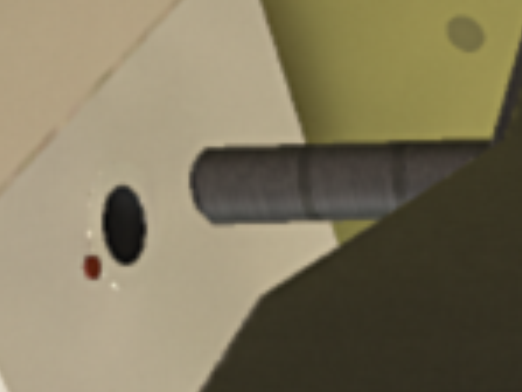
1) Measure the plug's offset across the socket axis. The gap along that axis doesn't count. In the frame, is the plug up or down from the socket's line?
It's up from the line in the frame.
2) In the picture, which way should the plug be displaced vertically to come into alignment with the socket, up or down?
Down
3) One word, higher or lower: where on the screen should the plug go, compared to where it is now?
lower
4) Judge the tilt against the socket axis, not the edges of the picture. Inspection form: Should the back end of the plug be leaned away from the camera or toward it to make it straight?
The back end should be leaned 9° toward the camera.
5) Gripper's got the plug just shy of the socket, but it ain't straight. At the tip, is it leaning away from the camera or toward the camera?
Toward
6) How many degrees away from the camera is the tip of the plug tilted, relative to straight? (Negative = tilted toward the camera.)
-9°
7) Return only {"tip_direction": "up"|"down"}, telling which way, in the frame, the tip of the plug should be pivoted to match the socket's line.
{"tip_direction": "up"}
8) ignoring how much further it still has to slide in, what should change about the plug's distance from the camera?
make it farther
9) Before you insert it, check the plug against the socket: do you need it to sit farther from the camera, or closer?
Farther
